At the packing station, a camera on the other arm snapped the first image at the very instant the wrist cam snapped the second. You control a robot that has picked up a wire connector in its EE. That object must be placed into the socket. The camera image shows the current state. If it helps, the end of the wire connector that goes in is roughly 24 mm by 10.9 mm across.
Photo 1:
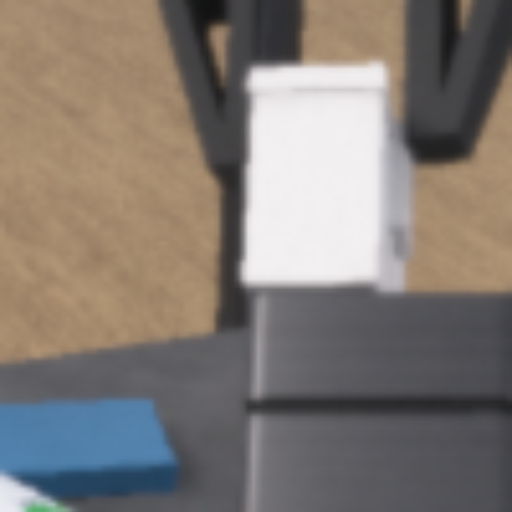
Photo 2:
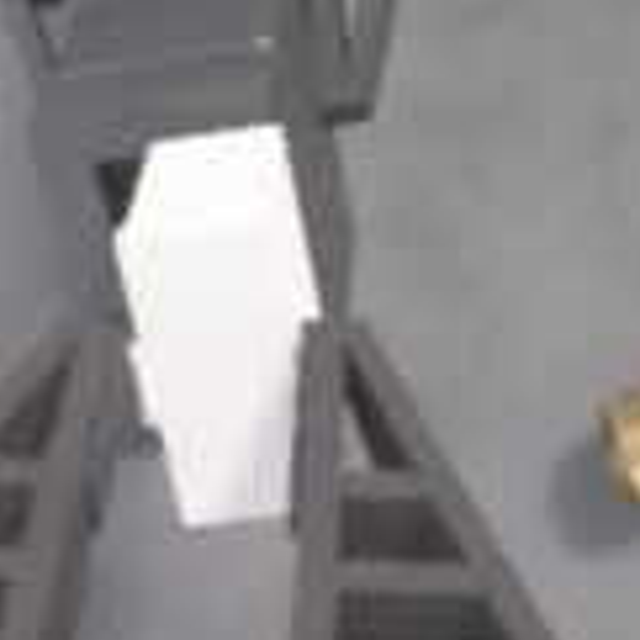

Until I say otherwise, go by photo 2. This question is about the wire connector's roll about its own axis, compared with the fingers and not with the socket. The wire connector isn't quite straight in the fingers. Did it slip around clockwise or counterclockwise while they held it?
It slipped around counterclockwise, 10.9 degrees.

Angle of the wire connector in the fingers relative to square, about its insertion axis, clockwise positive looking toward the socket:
-10.9°
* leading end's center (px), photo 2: (244, 259)
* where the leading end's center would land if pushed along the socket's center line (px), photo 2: (246, 248)

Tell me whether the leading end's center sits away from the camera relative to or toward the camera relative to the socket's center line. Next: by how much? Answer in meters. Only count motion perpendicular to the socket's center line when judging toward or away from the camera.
toward, 0.004 m

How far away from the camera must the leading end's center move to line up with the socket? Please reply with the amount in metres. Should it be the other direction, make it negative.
0.004
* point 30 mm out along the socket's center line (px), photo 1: (402, 69)
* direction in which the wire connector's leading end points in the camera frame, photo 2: [0.10, -0.34, 0.93]
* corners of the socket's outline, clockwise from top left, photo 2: (91, 163), (218, 142), (279, 387), (156, 405)
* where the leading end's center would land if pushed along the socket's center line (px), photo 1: (326, 363)

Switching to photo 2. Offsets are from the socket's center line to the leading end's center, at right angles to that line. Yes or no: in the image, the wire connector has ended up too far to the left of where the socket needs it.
No

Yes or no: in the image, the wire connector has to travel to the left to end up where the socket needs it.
Yes
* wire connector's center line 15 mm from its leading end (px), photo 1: (333, 184)
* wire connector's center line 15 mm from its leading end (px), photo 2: (228, 347)
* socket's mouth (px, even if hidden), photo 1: (395, 371)
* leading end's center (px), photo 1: (327, 340)
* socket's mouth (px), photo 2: (187, 277)
